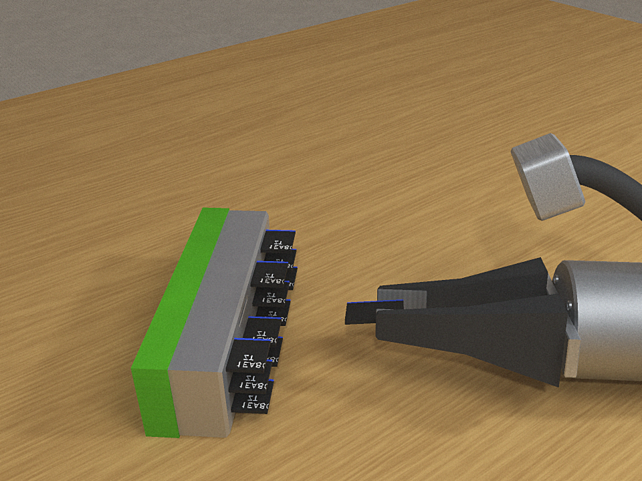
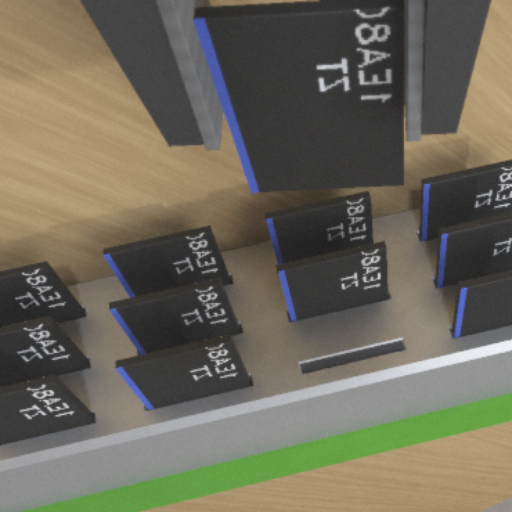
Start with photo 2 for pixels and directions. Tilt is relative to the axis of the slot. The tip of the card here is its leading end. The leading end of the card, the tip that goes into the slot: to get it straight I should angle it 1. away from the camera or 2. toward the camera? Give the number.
2
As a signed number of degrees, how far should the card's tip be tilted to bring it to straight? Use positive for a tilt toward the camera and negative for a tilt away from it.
+5°
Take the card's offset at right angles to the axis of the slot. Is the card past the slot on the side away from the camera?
No
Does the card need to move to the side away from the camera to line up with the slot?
Yes
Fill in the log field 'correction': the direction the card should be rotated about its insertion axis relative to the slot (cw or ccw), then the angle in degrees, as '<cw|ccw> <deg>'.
ccw 12
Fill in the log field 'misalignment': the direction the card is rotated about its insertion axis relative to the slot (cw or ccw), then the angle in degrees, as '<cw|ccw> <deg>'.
cw 12
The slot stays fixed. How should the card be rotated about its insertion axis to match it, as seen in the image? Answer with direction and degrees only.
counterclockwise 12 degrees
